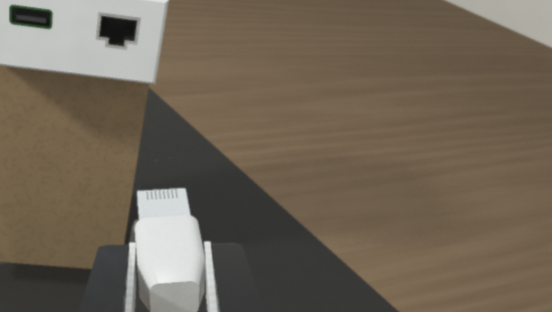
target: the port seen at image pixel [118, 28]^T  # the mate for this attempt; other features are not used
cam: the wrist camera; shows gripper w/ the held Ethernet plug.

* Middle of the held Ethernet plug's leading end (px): (161, 200)
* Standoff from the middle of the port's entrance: 78.7 mm
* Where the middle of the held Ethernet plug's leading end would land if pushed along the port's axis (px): (145, 74)
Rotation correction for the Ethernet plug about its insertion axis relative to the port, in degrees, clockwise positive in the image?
+10
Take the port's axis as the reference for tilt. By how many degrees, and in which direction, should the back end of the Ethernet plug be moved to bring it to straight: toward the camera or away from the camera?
3°, toward the camera
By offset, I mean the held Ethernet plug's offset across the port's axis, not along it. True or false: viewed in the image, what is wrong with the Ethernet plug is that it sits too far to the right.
True
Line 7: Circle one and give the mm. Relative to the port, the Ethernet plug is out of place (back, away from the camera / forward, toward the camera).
Back, away from the camera, 16.9 mm
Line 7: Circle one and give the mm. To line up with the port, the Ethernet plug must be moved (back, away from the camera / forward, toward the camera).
Forward, toward the camera, 16.9 mm
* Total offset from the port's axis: 18.7 mm
